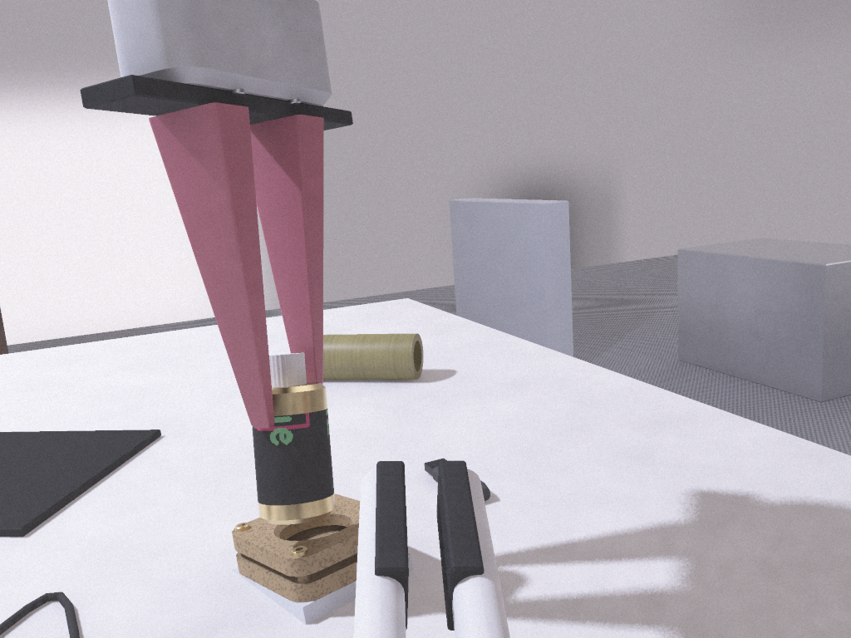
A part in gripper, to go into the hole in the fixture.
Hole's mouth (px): (315, 523)
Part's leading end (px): (297, 516)
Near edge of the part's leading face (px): (299, 523)
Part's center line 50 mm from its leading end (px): (287, 385)
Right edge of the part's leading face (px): (330, 512)
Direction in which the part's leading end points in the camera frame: [0.08, 1.00, -0.02]
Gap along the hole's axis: 12.5 mm
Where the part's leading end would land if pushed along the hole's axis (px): (303, 547)
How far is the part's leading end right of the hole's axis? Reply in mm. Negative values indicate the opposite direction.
-6.2
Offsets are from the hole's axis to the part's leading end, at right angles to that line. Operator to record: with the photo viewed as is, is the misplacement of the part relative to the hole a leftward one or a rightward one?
Leftward
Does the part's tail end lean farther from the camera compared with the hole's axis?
Yes
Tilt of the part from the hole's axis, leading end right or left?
Left
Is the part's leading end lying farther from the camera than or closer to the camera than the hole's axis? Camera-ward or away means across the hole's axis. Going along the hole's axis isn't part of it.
Closer
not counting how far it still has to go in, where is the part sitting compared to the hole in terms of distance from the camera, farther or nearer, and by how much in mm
nearer, 23.0 mm
